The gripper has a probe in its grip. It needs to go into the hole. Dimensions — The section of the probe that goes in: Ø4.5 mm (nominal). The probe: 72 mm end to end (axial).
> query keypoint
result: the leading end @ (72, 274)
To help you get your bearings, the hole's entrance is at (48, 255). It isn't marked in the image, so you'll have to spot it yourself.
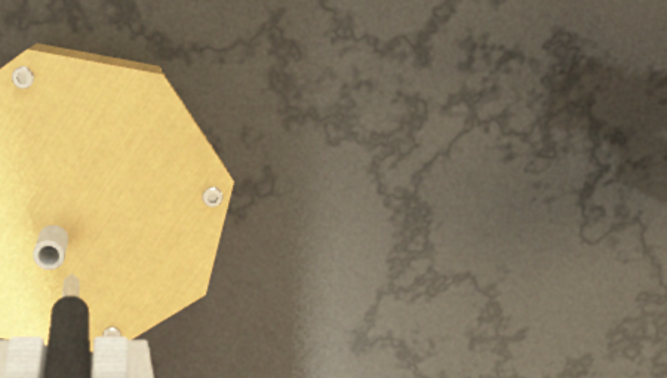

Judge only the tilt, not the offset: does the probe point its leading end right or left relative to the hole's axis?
left
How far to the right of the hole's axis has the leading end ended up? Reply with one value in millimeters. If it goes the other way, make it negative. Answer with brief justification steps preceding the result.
Leading end at (72, 274), hole at (48, 255)
Gap along the axis ≈ 25.3 mm
Pushed straight in, it lands at (78, 239)
Its miss has a component of 25.0 px right
Scale that way ≈ 3.16 px/mm
Offset = 25.0 / 3.16 = 7.9 mm
So: 7.9
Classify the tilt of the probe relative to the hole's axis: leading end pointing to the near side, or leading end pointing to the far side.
far side
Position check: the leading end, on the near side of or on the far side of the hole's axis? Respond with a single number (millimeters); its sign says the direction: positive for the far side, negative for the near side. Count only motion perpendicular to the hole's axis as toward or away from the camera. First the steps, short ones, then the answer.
Leading end at (72, 274), hole at (48, 255)
Gap along the axis ≈ 25.3 mm
Pushed straight in, it lands at (78, 239)
Its miss has a component of 22.6 px to the near side
Scale that way ≈ 2.88 px/mm
Offset = 22.6 / 2.88 = 7.8 mm
So: -7.8
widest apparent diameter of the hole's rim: 21 px
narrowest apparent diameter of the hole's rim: 19 px
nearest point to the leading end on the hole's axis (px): (38, 292)
